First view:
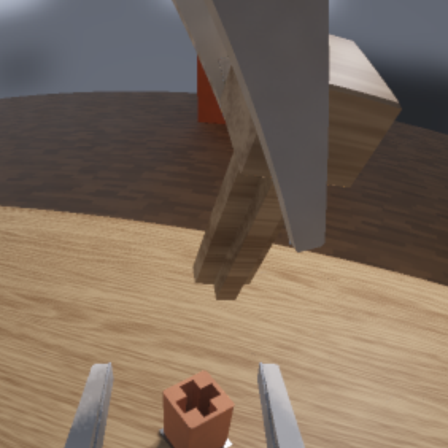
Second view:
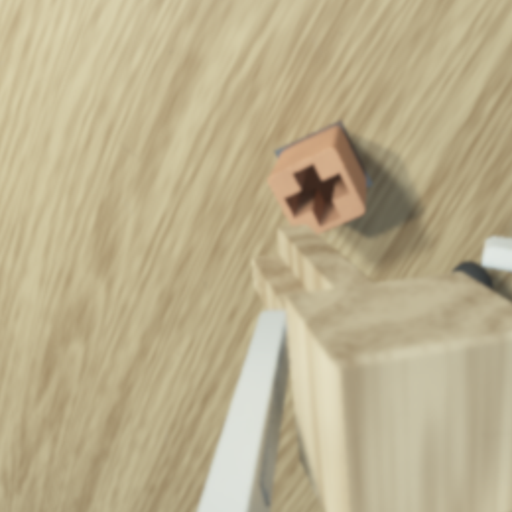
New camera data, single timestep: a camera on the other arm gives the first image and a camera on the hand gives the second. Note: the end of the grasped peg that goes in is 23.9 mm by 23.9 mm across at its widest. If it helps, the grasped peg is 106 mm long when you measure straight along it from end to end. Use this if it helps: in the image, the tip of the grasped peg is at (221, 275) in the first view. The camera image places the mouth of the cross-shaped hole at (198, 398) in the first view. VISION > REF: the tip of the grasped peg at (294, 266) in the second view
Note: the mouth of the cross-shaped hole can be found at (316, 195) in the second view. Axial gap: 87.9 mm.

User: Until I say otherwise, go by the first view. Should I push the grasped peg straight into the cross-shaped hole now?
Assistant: Not yet. Tilt the grasped peg's tail end 10.8 deg left and 16.2 deg away from the camera, pivoting on its tip. Roll it 24.2 deg counterclockwise, as seen from its tail end. Shift the grasped peg 5.6 mm left and 1.3 mm towards the camera. Then slide it straight in.
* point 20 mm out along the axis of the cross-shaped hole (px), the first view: (200, 376)
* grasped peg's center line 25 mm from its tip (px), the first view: (237, 239)
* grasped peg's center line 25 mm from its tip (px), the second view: (315, 292)
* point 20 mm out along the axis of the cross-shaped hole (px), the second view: (312, 211)
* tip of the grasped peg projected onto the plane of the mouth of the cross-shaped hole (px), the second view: (316, 182)
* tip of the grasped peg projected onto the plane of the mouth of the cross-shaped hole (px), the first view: (208, 397)
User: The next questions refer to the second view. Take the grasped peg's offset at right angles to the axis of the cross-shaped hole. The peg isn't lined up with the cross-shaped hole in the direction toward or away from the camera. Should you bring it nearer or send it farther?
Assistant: Farther
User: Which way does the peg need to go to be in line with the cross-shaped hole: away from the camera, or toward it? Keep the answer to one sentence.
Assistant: It needs to go away from the camera.
